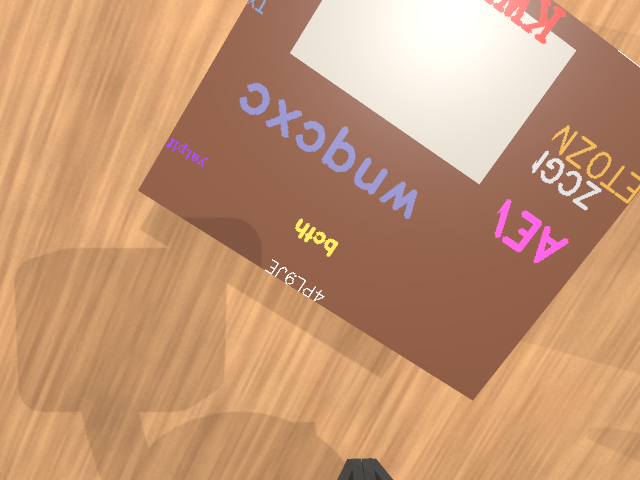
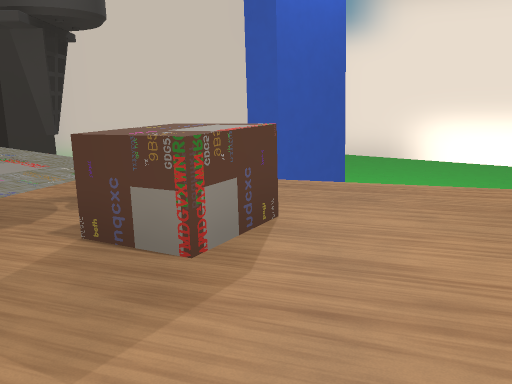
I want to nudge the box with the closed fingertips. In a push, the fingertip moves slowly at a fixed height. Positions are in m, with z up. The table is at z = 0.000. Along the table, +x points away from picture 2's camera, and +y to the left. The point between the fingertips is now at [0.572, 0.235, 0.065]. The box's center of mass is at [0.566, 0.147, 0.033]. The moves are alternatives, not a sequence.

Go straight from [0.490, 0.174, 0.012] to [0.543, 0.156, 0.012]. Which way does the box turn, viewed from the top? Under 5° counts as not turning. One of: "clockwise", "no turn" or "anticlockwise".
no turn

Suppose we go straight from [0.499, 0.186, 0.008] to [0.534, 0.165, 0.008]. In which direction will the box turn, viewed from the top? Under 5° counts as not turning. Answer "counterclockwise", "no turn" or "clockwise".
no turn

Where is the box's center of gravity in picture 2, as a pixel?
[183, 178]

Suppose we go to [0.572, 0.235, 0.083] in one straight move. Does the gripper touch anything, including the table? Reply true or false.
false
